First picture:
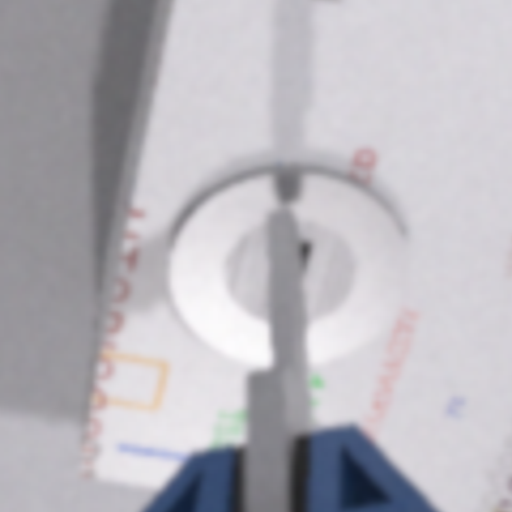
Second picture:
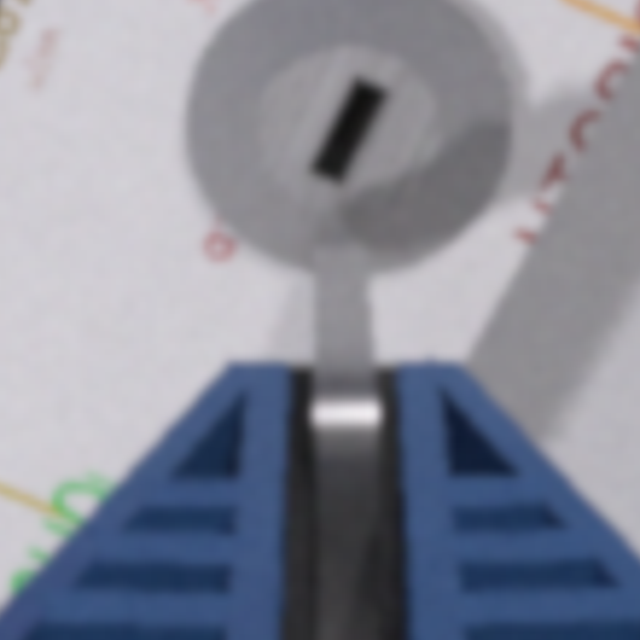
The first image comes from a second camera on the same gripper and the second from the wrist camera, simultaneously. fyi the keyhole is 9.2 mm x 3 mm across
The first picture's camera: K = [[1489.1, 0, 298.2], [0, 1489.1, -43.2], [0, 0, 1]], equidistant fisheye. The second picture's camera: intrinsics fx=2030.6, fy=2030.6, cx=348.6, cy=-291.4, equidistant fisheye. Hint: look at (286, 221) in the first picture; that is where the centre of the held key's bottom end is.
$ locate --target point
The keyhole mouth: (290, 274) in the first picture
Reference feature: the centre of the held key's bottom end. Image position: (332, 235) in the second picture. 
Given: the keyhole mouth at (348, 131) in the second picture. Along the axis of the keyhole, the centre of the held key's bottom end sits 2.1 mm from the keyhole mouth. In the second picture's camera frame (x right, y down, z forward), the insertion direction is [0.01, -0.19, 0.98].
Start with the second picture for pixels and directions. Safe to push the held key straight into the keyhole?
No. Tilt the held key's tail end 5.3° away from the camera, pivoting on its tip. Twist it 25.2° clockwise, as seen from its tail end. Move the held key 1.0 mm right and 8.2 mm towards the camera. Then guide it straight in.
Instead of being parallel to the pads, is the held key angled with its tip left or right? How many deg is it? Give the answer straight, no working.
1.1° left
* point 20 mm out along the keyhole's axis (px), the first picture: (298, 395)
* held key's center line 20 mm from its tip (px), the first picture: (291, 358)
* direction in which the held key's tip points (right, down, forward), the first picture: [-0.03, -0.49, 0.87]
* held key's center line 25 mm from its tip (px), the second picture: (337, 364)
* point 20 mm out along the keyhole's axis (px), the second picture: (346, 242)
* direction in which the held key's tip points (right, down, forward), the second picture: [-0.02, -0.10, 0.99]
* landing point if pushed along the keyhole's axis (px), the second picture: (332, 224)
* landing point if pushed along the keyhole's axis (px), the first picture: (285, 210)
